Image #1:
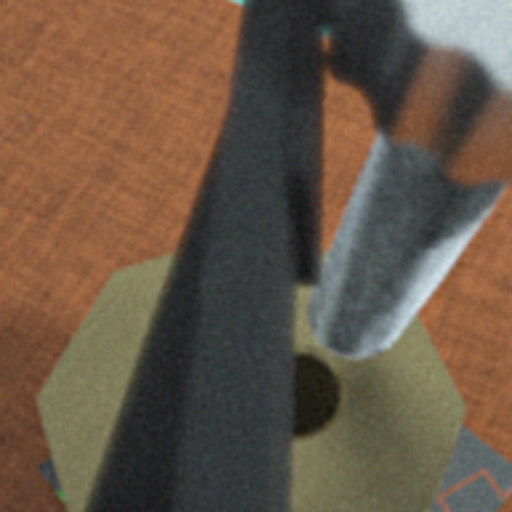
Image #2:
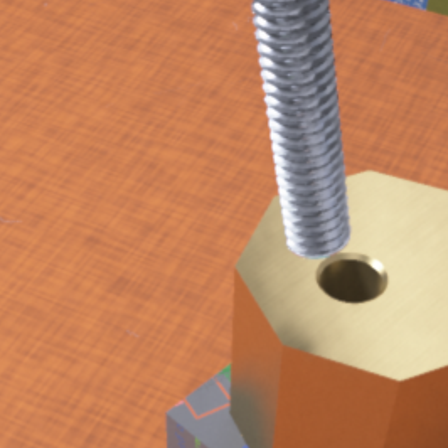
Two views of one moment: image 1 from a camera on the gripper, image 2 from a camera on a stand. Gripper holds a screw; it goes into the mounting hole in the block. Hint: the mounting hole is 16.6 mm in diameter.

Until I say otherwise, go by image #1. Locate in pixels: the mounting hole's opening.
(294, 391)
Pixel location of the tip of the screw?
(353, 316)
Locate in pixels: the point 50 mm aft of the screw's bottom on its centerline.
(423, 190)
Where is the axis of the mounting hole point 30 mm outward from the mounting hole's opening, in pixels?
(281, 332)
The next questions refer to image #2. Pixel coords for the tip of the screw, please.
(318, 240)
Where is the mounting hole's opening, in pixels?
(351, 277)
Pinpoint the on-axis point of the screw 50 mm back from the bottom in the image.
(295, 47)
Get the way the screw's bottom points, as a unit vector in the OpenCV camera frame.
[0.18, 0.65, 0.74]
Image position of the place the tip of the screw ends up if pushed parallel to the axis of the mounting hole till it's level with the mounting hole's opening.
(312, 296)
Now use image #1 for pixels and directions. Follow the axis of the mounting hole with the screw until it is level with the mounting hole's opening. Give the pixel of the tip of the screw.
(354, 355)
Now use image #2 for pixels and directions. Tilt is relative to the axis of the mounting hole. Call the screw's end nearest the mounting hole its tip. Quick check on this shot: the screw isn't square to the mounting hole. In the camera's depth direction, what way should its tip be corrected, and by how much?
Away from the camera, 3.0°
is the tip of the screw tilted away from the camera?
no
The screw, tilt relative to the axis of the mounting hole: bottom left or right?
right
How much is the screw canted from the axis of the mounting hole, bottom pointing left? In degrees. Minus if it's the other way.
-11.2
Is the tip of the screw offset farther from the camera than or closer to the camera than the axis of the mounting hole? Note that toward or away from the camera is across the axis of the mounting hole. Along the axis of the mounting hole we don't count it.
closer
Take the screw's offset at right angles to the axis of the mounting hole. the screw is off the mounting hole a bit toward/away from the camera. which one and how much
toward, 8.8 mm
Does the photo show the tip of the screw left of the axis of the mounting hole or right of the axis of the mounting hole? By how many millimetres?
left, 9.5 mm
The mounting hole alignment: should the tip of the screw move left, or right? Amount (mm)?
right, 9.5 mm
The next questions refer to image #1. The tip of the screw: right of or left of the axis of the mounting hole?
right
